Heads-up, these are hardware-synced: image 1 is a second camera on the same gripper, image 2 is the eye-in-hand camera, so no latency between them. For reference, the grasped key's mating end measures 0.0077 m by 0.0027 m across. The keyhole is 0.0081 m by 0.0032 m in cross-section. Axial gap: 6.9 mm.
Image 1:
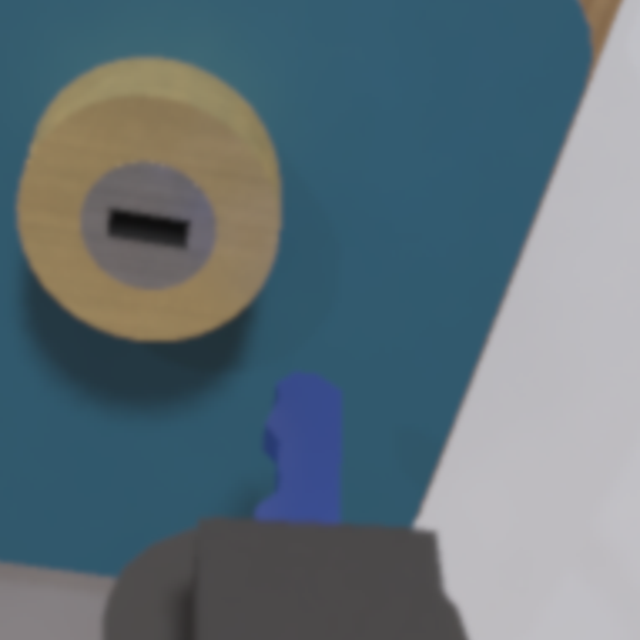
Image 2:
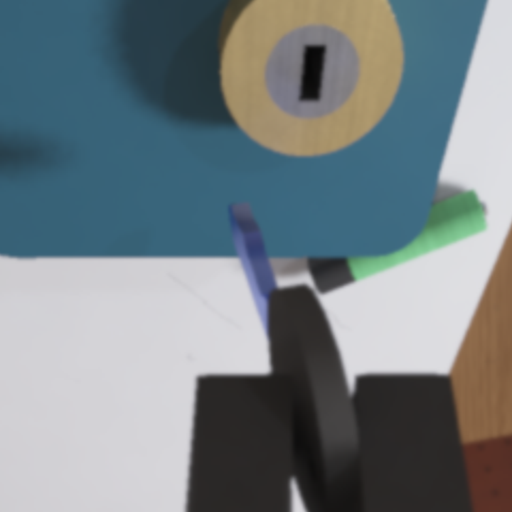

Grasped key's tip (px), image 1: (304, 384)
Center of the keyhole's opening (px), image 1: (148, 228)
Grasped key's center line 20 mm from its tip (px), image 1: (296, 487)
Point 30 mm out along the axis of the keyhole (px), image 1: (120, 414)
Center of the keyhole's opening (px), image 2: (312, 73)
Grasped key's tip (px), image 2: (237, 210)
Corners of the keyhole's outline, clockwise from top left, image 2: (304, 44), (326, 45), (320, 101), (298, 100)
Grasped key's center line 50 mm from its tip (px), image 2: (324, 452)
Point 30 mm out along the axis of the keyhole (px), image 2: (341, 201)
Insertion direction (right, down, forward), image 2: [-0.09, -0.80, 0.59]
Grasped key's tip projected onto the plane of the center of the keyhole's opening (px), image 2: (234, 183)
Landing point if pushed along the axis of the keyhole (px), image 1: (303, 346)
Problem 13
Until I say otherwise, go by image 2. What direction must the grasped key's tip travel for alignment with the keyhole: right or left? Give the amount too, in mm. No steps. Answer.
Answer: Right, 14.1 mm
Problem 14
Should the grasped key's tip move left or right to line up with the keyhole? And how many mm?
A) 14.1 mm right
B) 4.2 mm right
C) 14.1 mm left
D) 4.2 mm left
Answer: A
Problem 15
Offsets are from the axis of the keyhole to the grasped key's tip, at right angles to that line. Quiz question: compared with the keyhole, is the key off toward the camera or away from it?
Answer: Away from it
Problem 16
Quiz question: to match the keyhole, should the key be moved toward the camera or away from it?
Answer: Toward it
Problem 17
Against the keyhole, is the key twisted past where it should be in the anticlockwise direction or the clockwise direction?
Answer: anticlockwise
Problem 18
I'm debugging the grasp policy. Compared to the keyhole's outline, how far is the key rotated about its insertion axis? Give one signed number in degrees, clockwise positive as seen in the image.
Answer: -5°
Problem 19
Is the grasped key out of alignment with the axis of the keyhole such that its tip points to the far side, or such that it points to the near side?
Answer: Far side
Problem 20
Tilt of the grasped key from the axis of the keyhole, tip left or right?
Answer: Left
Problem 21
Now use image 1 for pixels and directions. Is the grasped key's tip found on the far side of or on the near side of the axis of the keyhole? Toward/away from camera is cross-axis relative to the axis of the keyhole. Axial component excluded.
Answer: Far side
